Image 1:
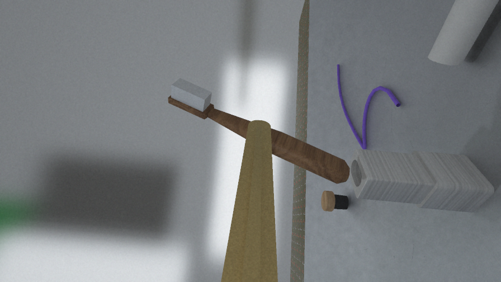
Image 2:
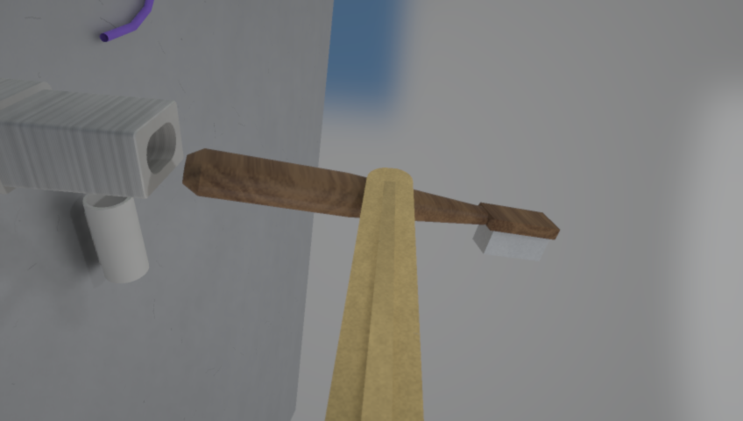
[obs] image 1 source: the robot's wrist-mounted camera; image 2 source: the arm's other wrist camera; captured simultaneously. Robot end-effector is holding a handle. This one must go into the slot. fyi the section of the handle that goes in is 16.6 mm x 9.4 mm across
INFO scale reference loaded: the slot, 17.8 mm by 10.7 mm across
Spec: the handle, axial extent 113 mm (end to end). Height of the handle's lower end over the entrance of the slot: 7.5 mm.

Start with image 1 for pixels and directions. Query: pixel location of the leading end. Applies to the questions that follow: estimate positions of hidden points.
(347, 174)
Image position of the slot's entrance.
(356, 172)
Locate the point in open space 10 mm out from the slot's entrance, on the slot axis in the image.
(339, 171)
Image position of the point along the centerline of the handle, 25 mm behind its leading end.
(306, 156)
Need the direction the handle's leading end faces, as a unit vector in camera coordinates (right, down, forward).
[0.91, 0.41, -0.08]
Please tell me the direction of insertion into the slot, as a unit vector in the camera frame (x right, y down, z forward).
[1.00, 0.09, -0.02]
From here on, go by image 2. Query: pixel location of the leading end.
(184, 169)
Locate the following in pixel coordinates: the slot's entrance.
(162, 147)
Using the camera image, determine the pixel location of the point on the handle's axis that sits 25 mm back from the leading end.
(282, 184)
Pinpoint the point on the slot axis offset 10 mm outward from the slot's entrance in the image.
(200, 150)
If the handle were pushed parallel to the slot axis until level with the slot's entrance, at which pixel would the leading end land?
(155, 166)
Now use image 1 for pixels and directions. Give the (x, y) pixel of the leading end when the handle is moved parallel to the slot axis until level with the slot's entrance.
(360, 175)
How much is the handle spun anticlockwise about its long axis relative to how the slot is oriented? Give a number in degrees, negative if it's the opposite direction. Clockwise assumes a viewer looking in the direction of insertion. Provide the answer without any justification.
-3.2
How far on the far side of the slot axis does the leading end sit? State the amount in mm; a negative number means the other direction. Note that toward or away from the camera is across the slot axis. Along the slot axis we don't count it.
-6
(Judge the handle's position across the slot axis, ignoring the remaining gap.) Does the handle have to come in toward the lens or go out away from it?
out
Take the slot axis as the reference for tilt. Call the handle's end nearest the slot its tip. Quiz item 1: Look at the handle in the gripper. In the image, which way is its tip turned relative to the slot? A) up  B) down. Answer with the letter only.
B
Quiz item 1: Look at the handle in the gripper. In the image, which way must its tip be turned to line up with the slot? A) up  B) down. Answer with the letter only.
A
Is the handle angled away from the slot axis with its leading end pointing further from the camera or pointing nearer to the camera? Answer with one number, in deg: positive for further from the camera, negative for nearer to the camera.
-1.8
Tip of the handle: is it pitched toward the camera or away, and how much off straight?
Toward, 1.8°
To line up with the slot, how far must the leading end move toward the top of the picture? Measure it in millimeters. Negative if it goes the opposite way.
1
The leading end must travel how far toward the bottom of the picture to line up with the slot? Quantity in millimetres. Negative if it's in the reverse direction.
-1
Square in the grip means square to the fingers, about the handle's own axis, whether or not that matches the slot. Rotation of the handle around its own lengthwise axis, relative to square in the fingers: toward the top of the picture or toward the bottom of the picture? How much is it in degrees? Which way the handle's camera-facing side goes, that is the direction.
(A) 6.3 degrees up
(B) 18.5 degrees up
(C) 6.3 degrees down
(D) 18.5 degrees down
C
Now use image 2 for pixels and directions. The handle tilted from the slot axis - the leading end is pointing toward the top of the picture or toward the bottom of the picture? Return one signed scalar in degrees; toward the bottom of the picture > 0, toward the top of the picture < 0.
-4.5
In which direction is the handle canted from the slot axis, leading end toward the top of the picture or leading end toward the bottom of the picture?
up
